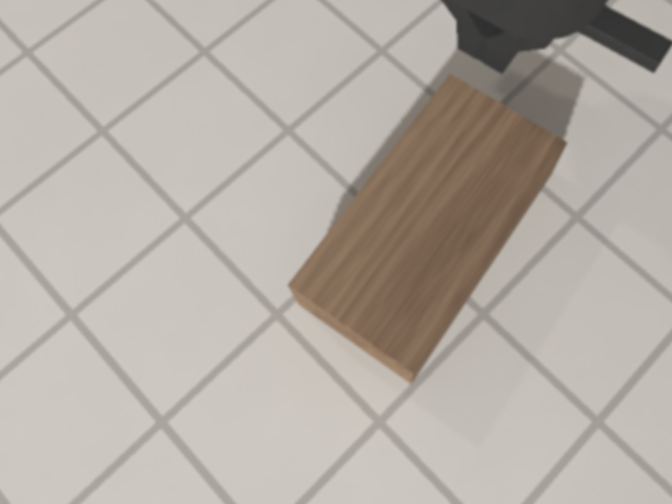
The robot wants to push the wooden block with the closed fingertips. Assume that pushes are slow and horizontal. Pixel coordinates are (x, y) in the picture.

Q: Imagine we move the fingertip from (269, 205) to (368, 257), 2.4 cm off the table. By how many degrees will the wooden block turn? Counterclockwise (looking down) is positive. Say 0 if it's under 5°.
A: 21
